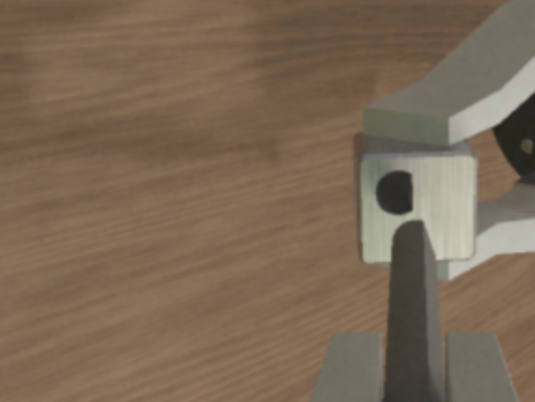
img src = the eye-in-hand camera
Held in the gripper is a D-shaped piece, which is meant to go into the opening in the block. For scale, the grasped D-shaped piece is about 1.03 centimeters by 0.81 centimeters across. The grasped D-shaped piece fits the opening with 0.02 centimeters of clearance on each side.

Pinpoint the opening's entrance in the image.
[398, 193]
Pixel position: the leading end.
[416, 242]
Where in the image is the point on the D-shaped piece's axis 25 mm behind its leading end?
[417, 291]
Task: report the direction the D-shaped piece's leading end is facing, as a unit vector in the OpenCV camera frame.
[0.01, -0.28, 0.96]
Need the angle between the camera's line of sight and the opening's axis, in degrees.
18
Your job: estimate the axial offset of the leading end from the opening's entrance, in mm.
21.8
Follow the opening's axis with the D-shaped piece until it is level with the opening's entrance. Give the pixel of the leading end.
[406, 209]
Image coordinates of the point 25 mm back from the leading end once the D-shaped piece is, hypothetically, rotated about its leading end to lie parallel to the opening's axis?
[430, 290]
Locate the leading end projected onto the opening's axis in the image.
[407, 224]
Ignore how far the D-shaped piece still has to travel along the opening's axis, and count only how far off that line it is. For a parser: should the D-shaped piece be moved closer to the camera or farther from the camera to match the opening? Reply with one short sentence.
It should be moved closer to the camera.
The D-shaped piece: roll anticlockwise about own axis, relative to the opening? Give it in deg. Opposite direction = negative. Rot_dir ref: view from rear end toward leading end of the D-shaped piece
18
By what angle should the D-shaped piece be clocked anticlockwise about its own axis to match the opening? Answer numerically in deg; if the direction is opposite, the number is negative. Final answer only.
-18
